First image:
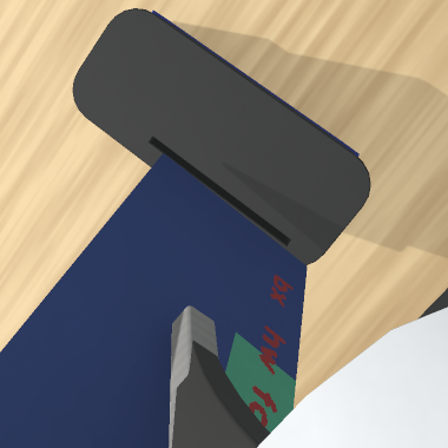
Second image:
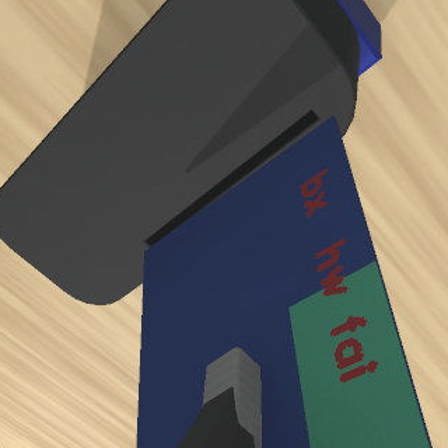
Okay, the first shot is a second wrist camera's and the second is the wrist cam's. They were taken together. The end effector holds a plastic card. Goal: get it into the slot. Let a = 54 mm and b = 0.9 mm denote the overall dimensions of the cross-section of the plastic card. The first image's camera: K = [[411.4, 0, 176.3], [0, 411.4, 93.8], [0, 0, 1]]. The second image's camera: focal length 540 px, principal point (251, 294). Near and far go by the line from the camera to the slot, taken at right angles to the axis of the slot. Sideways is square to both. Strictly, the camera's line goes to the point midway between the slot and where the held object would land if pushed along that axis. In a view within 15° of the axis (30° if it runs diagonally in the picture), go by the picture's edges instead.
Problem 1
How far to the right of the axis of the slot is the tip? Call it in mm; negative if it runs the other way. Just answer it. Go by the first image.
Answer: 5.8
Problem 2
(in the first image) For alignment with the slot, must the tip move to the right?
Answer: No
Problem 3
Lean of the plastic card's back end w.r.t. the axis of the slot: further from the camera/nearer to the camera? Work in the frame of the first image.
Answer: Further
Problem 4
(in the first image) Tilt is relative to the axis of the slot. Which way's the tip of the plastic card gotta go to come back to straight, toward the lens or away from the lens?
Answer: Away
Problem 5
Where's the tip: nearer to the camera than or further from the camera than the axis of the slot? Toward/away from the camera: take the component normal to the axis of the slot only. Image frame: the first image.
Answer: Further
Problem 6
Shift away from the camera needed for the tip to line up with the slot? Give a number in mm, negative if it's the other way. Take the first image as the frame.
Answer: -1.7
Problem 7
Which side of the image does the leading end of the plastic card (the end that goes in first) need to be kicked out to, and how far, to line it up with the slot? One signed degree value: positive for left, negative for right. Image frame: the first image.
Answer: 6°
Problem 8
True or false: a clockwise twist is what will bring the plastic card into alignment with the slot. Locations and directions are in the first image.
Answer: False
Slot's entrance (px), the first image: (218, 190)
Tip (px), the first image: (233, 209)
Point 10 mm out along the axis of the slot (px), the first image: (215, 198)
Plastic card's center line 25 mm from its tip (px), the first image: (210, 267)
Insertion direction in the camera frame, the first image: [0.19, -0.04, 0.98]
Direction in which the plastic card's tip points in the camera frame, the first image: [0.35, -0.33, 0.88]
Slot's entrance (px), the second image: (221, 187)
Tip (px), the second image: (229, 191)
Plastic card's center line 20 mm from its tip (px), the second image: (236, 263)
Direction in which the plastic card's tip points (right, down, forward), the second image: [-0.09, -0.80, 0.59]
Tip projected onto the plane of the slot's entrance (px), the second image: (238, 170)
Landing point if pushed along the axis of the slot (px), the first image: (234, 199)
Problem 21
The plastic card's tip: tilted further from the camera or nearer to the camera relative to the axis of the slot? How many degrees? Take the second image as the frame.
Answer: 7° nearer
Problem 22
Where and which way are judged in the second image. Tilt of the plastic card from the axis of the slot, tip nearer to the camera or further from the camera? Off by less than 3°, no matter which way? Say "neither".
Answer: Nearer
